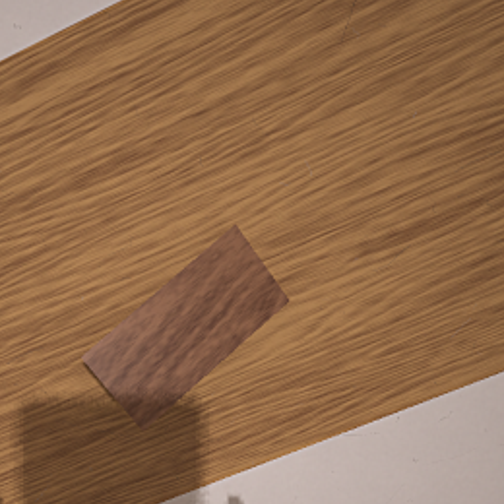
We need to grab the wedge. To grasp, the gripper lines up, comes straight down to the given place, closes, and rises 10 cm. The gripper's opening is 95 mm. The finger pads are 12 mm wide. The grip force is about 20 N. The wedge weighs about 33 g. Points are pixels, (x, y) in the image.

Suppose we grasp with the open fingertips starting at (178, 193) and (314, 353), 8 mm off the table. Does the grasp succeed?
No
